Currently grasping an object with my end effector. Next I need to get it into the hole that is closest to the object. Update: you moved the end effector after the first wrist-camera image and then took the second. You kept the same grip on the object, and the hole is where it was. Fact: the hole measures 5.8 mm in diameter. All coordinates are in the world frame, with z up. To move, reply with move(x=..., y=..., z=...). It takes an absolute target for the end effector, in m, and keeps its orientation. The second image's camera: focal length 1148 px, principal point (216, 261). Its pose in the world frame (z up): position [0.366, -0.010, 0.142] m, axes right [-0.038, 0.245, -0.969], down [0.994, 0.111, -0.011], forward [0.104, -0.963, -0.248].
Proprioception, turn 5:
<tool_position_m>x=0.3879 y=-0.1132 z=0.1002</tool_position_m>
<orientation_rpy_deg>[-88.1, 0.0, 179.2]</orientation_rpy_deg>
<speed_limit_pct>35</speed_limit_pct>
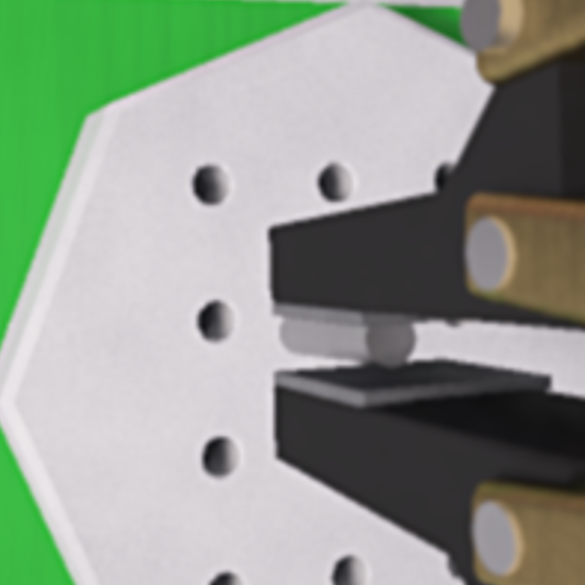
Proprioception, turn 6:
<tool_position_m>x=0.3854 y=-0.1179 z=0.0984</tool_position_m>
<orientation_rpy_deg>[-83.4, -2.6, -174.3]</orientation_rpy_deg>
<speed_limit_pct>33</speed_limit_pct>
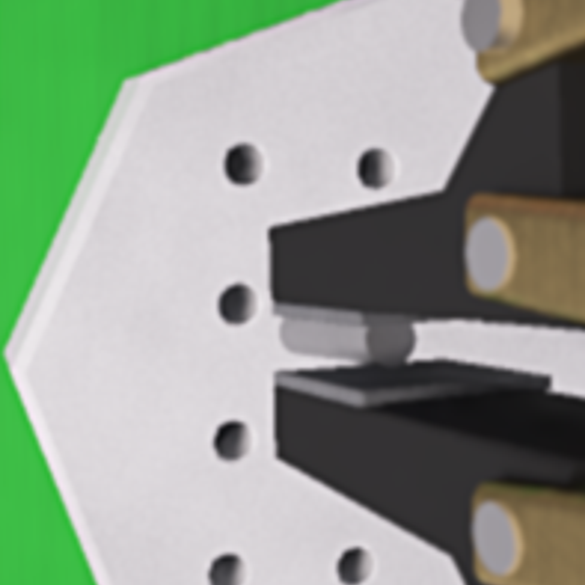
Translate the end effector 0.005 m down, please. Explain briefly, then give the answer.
Now at x=0.3854 y=-0.1179 z=0.0984
Move by x=0.0000 y=0.0000 z=-0.0050
x: 0.3854 + 0.0000 = 0.3854
y: -0.1179 + 0.0000 = -0.1179
z: 0.0984 - 0.0050 = 0.0934
Answer: move(x=0.3854, y=-0.1179, z=0.0934)
